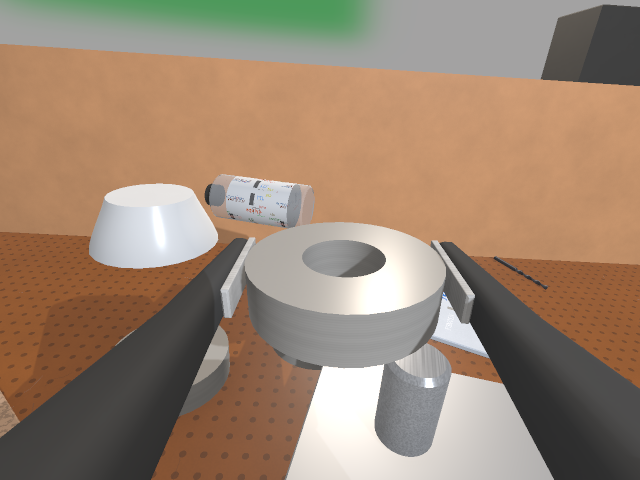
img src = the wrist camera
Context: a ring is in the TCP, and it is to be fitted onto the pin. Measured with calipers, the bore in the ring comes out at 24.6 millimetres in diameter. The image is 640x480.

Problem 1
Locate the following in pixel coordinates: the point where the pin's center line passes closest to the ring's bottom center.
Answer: (432, 299)

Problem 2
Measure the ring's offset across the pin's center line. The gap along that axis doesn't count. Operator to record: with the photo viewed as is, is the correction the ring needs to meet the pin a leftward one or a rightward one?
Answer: Rightward

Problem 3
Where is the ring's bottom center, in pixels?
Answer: (342, 301)

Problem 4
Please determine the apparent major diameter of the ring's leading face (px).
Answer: 189 px

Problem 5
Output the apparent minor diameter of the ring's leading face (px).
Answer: 109 px

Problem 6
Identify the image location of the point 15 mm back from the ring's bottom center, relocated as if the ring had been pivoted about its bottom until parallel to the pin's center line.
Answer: (346, 258)

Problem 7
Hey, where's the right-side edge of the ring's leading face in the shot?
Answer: (437, 315)

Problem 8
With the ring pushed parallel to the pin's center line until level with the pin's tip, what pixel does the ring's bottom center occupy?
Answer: (336, 361)

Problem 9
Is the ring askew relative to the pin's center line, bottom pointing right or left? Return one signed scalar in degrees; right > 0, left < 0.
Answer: 3

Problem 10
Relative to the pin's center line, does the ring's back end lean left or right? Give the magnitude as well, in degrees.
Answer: left, 3°

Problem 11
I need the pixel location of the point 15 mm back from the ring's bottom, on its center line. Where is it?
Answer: (343, 258)

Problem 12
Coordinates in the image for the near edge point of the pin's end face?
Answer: (418, 377)

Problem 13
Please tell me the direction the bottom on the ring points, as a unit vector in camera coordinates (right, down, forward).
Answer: [-0.01, 0.92, 0.40]

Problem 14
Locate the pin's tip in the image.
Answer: (419, 357)

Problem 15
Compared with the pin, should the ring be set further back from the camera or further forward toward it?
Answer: Further back

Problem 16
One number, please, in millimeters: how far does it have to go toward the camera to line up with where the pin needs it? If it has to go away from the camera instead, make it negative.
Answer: -11 mm
